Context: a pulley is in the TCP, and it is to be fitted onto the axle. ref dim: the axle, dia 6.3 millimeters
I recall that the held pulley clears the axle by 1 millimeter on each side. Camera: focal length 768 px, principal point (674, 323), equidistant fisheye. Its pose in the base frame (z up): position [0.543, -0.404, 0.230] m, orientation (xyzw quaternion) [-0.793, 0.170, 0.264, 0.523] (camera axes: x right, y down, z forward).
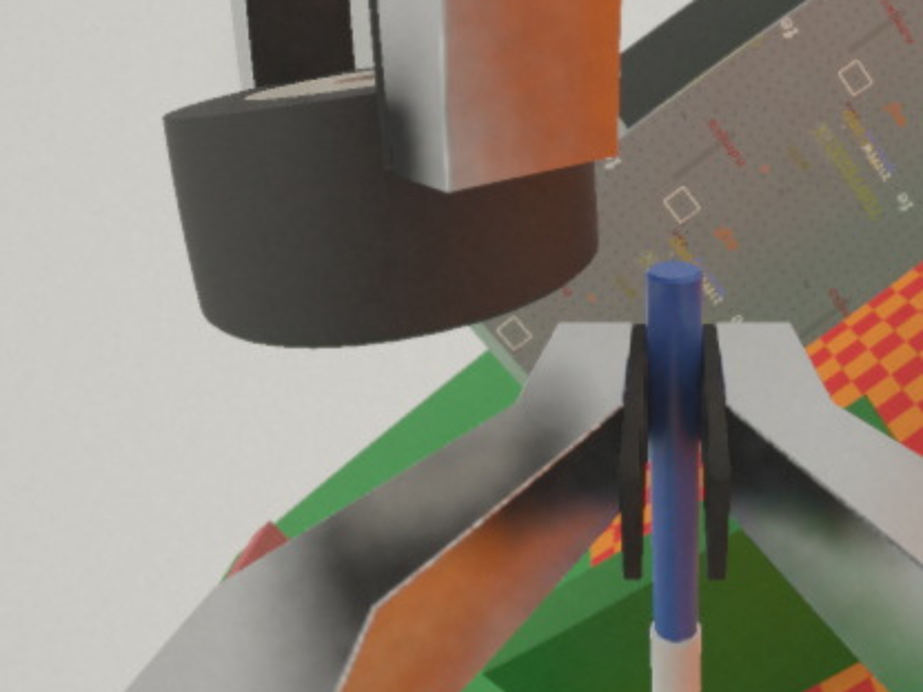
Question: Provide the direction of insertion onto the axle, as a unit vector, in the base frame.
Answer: [-0.59, 0.03, -0.81]
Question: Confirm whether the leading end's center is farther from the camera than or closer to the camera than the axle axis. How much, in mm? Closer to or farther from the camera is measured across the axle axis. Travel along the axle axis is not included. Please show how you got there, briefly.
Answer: Leading end at (398, 264), axle at (673, 269)
Gap along the axis ≈ 3.2 mm
Pushed straight on, it lands at (402, 292)
Its miss has a component of 1.1 px closer to the camera
Scale that way ≈ 3.4 px/mm
Offset = 1.1 / 3.4 = 0.3 mm
Final answer: 0.3 mm closer
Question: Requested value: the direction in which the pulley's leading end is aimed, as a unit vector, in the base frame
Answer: [-0.58, 0.00, -0.82]
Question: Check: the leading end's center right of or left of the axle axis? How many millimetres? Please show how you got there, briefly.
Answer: Leading end at (398, 264), axle at (673, 269)
Gap along the axis ≈ 3.2 mm
Pushed straight on, it lands at (402, 292)
Its miss has a component of 275.6 px left
Scale that way ≈ 9.34 px/mm
Offset = 275.6 / 9.34 = 29.5 mm
Final answer: 29.5 mm left
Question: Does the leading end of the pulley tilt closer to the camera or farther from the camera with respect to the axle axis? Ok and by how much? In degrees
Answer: 2 deg closer
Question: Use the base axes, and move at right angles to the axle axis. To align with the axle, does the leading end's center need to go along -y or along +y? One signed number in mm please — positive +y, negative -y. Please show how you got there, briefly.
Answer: Move right ≈ 29.5 mm, along [0.79, 0.20, -0.58]
Move farther from the camera ≈ 0.3 mm, along [-0.14, 0.98, 0.14]
y: 29.5 × 0.2 + 0.3 × 0.98 = 6.2 mm
Final answer: 6.2
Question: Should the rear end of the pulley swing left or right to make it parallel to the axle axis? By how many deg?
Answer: 1 deg right
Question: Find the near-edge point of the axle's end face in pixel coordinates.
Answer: (678, 278)
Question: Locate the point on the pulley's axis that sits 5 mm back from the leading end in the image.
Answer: (391, 219)
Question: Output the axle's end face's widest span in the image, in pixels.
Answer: 49
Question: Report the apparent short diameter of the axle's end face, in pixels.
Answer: 17
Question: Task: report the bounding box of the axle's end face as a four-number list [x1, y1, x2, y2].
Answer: [649, 260, 698, 278]
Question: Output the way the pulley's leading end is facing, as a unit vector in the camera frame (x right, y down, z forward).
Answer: [0.03, 0.92, 0.40]
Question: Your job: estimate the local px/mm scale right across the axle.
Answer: 9.0
